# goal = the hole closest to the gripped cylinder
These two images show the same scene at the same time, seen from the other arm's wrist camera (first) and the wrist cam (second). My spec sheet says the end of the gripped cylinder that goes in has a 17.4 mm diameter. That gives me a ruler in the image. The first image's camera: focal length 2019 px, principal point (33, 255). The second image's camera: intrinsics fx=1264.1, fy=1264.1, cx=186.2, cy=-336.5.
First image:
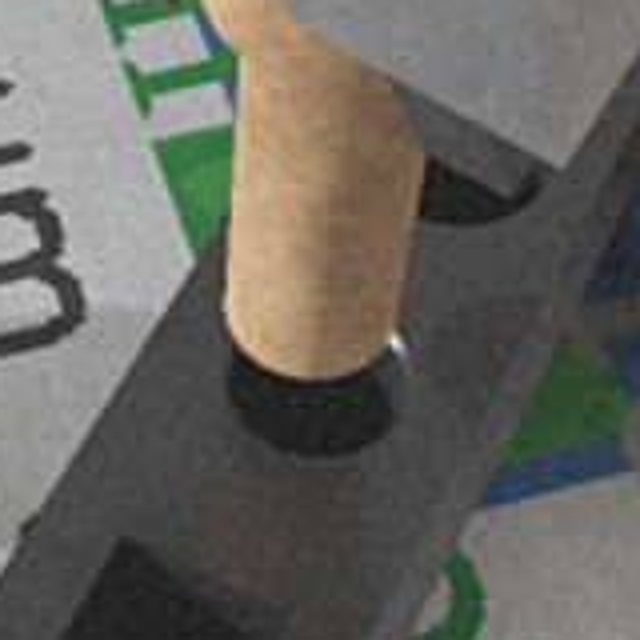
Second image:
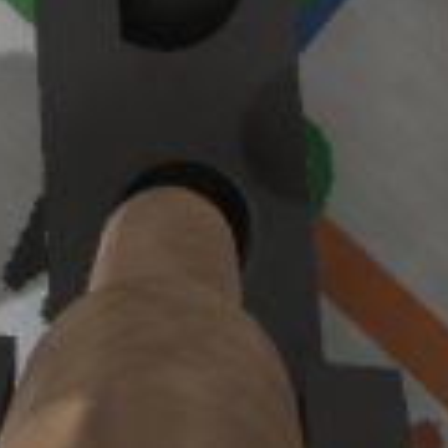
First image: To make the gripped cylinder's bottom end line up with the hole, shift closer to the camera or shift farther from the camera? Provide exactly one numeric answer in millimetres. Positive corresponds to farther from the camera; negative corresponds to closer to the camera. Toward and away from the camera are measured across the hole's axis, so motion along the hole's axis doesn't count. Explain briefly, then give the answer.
The first image: leading end at (310, 306), hole at (318, 377)
The second image: leading end at (167, 260), hole at (183, 234)
Let g be the gap along the axis, d the offset away from the first image's camera, and s the offset to the right in the first image
s ≈ -1.7 mm
In the first image it looks 7.1 mm out along the axis: 0.52 g + 0.86 d + 0.01 s = 7.1
In the second image it looks 3.0 mm out along the axis: 0.25 g - 0.87 d - 0.42 s = 3.0
Solving: g = 12.2 mm, d = 0.9 mm
=> -0.9
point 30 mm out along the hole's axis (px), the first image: (340, 215)
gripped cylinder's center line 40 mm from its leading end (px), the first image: (341, 55)
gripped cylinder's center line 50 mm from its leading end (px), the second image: (154, 428)
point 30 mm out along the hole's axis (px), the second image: (181, 307)
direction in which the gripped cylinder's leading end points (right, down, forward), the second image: [0.01, 0.17, 0.99]
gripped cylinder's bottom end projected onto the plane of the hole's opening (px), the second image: (169, 233)
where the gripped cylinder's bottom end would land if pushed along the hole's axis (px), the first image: (303, 368)
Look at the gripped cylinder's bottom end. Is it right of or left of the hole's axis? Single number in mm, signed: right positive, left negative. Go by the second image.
-1.9
